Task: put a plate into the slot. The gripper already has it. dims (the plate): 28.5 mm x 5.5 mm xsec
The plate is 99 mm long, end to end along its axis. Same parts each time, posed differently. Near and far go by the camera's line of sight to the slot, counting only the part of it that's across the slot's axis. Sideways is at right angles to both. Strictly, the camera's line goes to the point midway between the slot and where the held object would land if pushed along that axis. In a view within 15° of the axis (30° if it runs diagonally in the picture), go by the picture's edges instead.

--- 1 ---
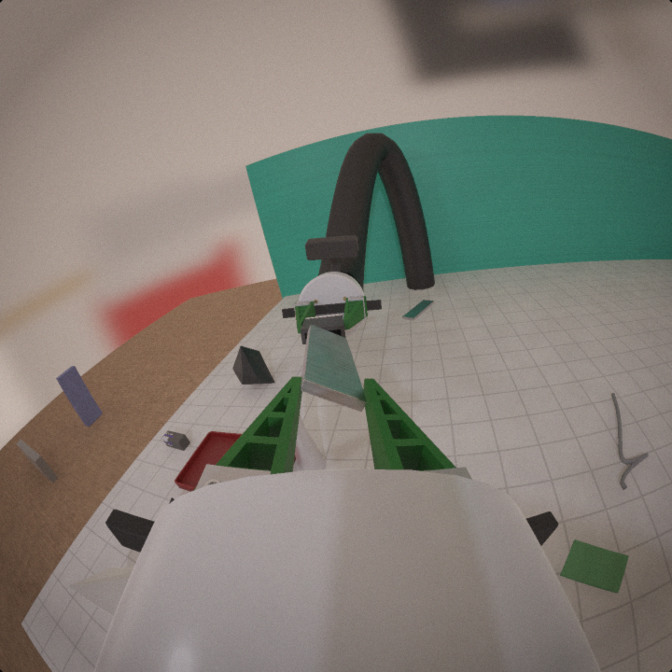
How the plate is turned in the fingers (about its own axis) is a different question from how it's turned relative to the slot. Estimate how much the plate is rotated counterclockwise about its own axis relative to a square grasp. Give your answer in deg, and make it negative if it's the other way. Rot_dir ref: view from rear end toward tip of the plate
-21
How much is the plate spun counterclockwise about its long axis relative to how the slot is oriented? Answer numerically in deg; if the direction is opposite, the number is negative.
-29
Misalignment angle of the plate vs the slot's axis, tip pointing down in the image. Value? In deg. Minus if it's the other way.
0
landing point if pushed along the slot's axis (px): (327, 328)
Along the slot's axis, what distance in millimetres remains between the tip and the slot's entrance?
Can't tell exactly from this far: probably 0 to 25 mm. A closer look would help.

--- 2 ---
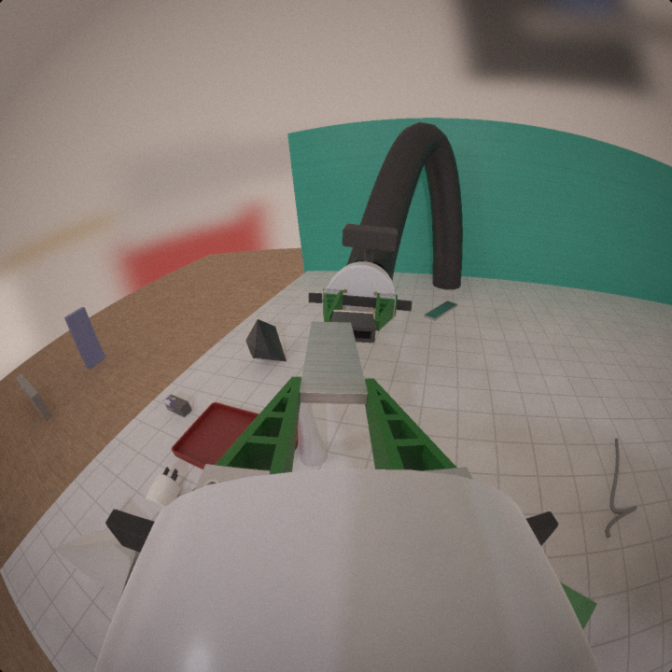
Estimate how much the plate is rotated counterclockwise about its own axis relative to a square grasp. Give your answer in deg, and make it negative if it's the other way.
0
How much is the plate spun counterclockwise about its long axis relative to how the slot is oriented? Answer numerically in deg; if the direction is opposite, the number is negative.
0
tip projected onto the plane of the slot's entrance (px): (332, 322)
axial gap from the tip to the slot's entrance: 8.6 mm

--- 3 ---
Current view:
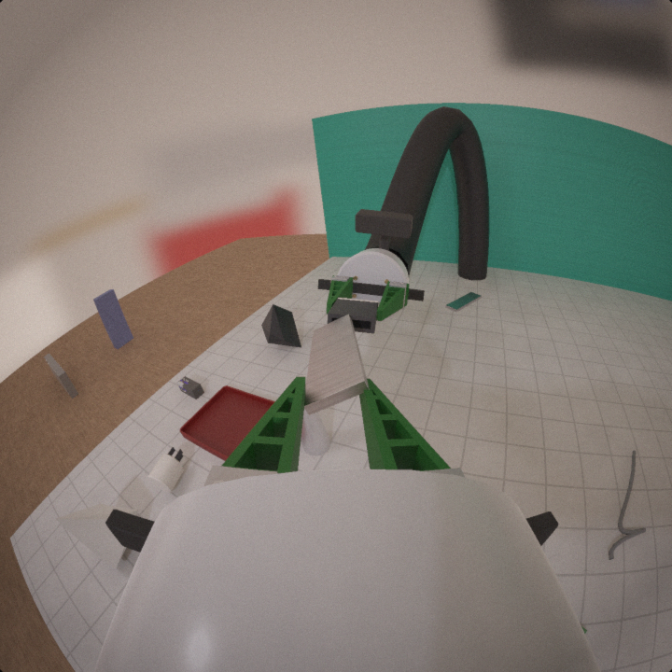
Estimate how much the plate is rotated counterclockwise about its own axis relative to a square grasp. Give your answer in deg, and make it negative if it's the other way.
+28
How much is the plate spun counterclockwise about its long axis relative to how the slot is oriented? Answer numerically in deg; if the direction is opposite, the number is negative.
+28
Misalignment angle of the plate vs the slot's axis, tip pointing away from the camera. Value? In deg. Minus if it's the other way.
+7
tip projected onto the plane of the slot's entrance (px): (333, 323)
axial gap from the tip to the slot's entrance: 4.0 mm

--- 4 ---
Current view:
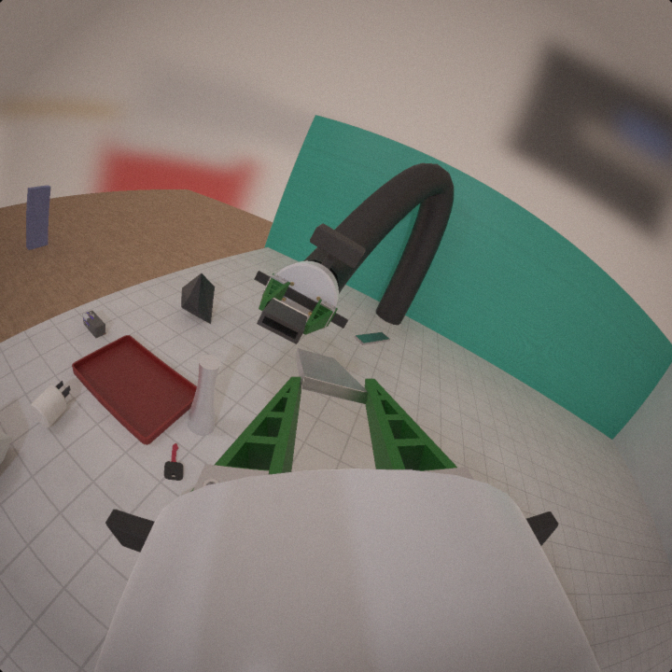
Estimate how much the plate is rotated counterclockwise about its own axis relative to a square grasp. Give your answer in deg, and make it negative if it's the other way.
-15
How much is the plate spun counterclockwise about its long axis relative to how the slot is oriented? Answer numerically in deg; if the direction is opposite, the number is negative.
+11
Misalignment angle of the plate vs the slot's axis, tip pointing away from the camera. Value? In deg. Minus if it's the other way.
+17
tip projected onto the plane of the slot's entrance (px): (315, 350)
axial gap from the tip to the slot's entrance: 13.0 mm

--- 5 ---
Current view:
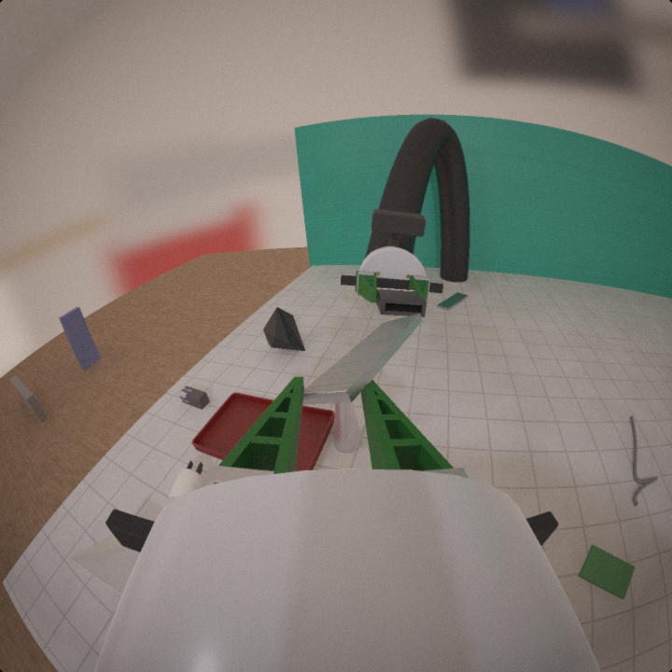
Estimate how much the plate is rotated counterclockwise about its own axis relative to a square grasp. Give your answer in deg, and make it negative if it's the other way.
+29
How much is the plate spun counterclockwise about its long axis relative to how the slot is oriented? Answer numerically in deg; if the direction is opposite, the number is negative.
+27
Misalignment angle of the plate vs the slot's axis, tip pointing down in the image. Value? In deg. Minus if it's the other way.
-5
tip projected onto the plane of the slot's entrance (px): (397, 312)
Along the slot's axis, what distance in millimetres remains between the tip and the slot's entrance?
Can't tell exactly from this far: probably 6 to 30 mm. A closer look would help.

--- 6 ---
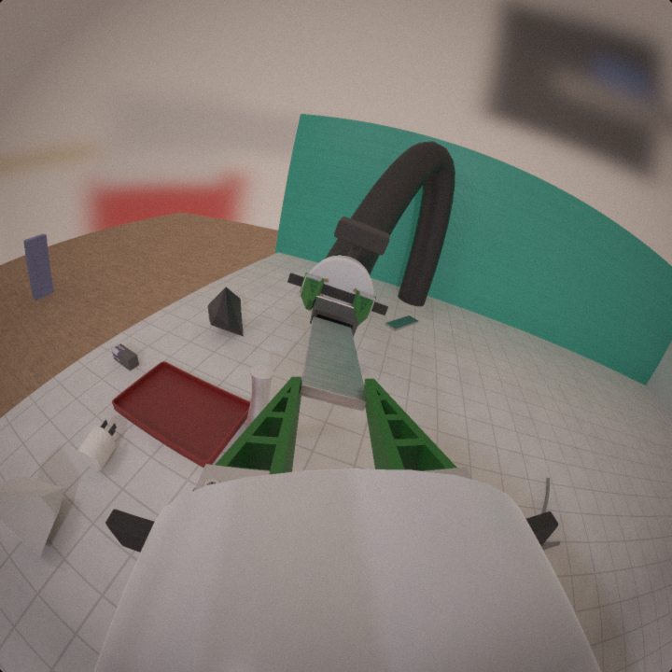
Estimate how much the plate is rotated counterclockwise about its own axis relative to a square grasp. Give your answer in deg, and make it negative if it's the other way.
-15
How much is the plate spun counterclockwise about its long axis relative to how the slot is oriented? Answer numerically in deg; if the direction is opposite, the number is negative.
+1
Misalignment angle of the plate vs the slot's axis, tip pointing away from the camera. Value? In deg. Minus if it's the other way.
+1
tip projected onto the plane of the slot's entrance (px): (331, 321)
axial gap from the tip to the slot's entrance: 9.6 mm

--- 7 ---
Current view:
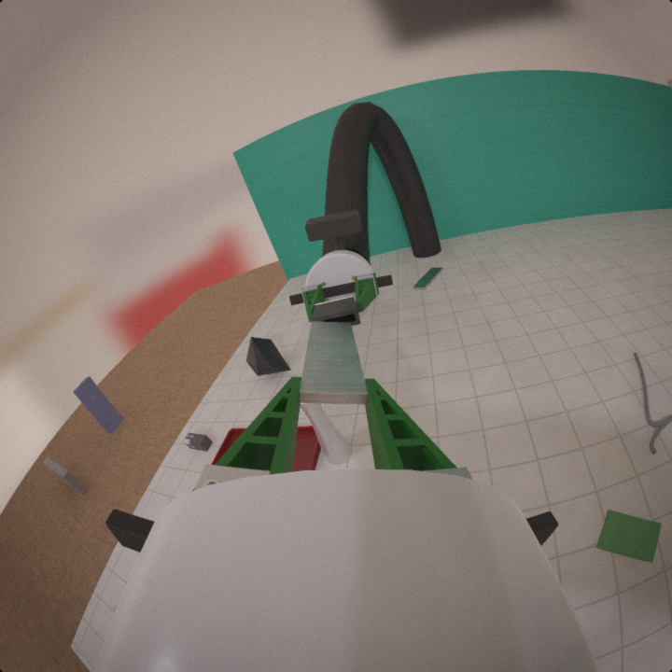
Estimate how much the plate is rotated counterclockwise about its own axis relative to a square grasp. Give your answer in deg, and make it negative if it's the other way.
0
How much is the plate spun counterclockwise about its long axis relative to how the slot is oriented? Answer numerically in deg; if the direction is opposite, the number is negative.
-15
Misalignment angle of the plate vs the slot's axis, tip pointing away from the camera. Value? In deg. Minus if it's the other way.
0
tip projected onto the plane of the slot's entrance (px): (331, 322)
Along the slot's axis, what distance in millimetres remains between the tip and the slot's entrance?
Can't tell exactly from this far: probably 0 to 14 mm. A closer look would help.

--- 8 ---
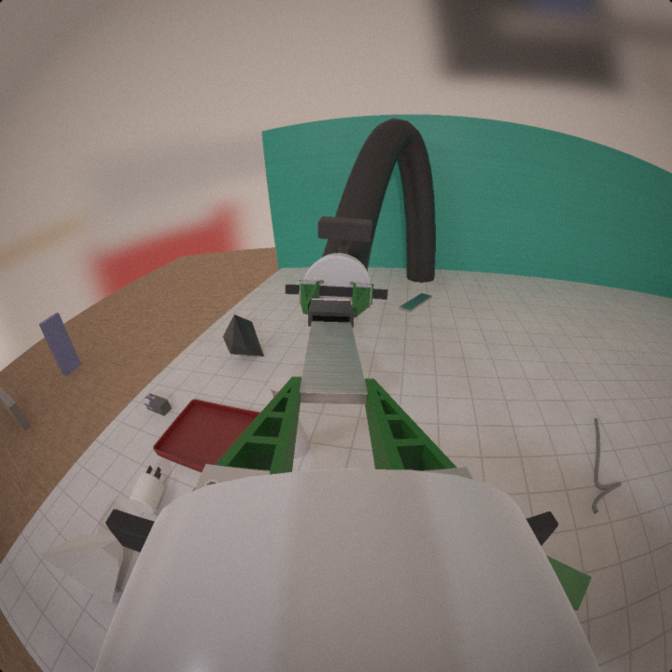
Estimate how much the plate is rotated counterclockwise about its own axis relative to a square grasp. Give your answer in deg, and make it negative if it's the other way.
0
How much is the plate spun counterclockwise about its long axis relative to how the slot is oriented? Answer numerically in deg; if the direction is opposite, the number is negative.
0
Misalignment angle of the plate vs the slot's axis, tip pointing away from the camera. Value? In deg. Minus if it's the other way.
0
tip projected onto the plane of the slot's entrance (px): (330, 319)
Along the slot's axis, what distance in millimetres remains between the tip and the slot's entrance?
Can't tell exactly from this far: probably 0 to 20 mm. A closer look would help.
